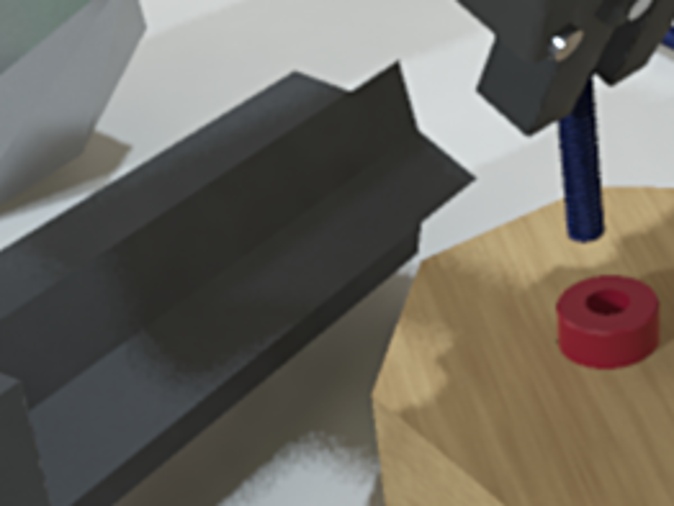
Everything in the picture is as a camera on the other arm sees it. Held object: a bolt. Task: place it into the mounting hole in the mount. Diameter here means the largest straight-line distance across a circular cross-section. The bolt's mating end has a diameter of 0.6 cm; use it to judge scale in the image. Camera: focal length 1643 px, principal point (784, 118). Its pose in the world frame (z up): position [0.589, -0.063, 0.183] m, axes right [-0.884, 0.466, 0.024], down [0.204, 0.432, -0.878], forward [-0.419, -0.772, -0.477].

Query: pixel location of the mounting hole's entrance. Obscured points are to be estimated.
(607, 302)
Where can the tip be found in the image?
(586, 233)
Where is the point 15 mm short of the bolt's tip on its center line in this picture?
(579, 147)
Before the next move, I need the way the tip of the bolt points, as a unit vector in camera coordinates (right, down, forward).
[0.01, 0.87, 0.50]
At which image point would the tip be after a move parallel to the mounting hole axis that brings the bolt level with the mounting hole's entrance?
(588, 294)
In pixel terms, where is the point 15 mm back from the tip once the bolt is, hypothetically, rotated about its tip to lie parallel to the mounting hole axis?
(582, 145)
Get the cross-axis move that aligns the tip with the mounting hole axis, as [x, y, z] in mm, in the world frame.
[-1.8, 3.2, 0.0]
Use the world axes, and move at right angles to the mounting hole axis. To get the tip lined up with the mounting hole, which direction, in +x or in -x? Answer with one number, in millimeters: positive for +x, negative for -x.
-2
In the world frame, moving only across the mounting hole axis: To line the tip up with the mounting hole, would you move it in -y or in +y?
+y
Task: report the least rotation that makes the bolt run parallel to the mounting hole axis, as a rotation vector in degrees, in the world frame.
[0, -2, 0]
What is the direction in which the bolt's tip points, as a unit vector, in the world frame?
[-0.04, -0.01, -1.00]
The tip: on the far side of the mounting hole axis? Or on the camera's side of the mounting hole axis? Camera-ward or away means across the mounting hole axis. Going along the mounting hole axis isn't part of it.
Far side
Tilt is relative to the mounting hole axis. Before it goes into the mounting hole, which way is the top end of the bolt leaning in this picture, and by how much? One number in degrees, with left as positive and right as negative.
2°
